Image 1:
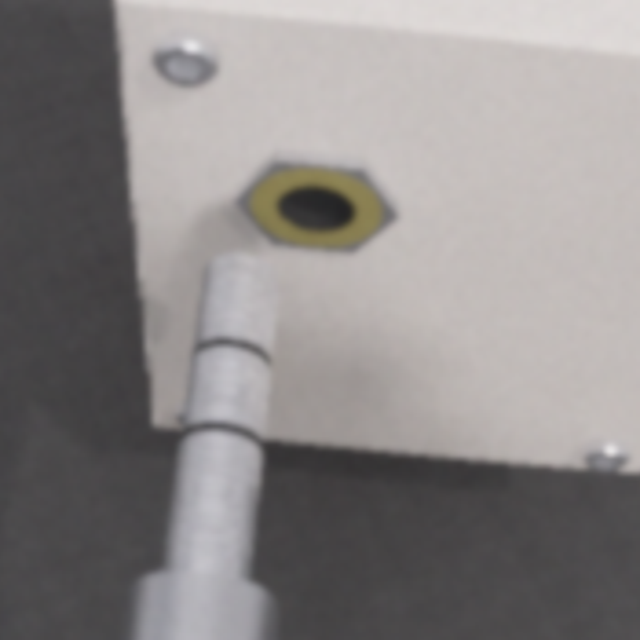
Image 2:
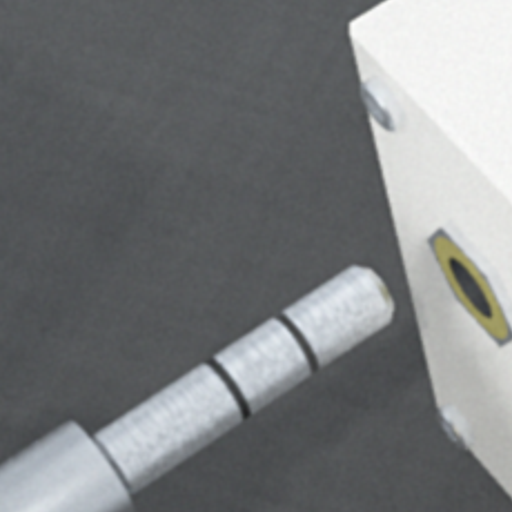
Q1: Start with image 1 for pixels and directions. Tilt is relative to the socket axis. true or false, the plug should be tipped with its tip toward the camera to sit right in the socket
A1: true
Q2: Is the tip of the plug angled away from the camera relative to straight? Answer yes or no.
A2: yes
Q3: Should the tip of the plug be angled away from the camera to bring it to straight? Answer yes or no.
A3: no
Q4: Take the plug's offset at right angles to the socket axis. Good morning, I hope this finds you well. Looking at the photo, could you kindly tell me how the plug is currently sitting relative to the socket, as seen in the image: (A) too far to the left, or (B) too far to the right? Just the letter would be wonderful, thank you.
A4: A
